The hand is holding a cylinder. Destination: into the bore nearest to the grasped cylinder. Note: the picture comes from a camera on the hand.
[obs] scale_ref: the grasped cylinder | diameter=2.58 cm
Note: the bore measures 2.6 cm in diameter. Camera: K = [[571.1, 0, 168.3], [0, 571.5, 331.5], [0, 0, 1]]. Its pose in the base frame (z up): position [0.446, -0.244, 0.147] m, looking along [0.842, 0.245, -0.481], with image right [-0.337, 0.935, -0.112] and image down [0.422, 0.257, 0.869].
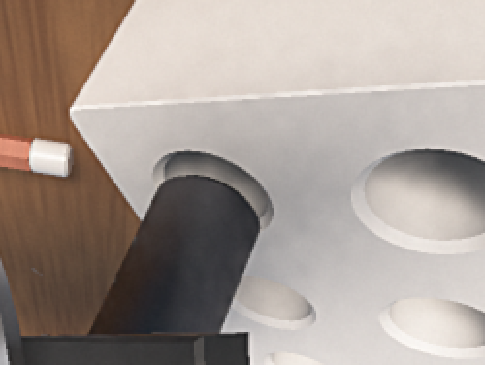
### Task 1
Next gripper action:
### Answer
Shift the cylinder 0.7 mm left and 0.8 mm closer to the camera. Then guide it straight in.

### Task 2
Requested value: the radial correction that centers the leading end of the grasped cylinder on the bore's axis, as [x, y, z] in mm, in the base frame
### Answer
[-0.7, -0.8, 0.0]

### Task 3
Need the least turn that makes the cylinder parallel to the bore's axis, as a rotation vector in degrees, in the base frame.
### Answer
[1, 0, 0]

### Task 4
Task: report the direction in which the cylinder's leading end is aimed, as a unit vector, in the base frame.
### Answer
[-0.21, 0.20, -0.96]
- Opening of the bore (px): [211, 197]
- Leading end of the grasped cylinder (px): [210, 206]
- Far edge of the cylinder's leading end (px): [200, 228]
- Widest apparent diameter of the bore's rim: 111 px
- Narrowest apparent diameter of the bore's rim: 63 px
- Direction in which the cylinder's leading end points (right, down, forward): [0.37, -0.87, 0.33]
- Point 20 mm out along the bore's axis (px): [179, 267]
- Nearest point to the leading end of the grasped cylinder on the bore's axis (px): [208, 203]
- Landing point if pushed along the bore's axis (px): [213, 200]
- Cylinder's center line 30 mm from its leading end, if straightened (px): [160, 315]
